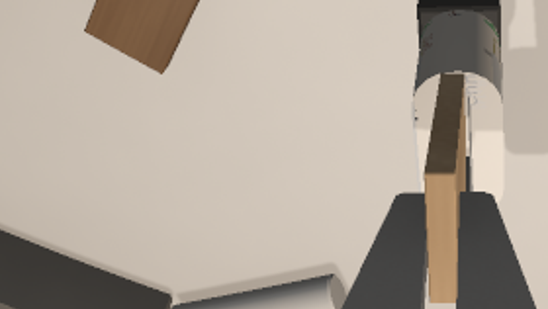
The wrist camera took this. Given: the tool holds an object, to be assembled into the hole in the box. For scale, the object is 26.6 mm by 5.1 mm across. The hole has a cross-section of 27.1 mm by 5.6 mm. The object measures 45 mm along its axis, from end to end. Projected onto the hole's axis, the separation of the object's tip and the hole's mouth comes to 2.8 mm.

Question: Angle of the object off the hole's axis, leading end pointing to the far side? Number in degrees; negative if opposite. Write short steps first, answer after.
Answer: Leading end at (453, 129)
30 mm back along its center line: (446, 197)
If it were straight, that would be at (450, 212)
The difference has a component of 13.8 px to the near side
At about 4.24 px/mm, that's 13.8 / 4.24 = 3.3 mm
Its tail end leans asin(3.3 / 30) = 6° that way, so its leading end points to the far side
So: 6
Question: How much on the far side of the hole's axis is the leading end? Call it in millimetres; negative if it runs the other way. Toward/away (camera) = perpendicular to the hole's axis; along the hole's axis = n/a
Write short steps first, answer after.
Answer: Leading end at (453, 129), hole at (457, 150)
Gap along the axis ≈ 2.8 mm
Pushed straight in, it lands at (454, 122)
Its miss has a component of 27.7 px to the near side
Scale that way ≈ 3.77 px/mm
Offset = 27.7 / 3.77 = 7.3 mm
So: -7.3
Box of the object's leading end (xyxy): [440, 72, 466, 182]
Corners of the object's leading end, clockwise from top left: (440, 72), (464, 72), (466, 182), (443, 182)
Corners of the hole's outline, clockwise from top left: (441, 98), (467, 98), (471, 198), (447, 198)
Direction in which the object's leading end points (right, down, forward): [0.02, -0.39, 0.92]
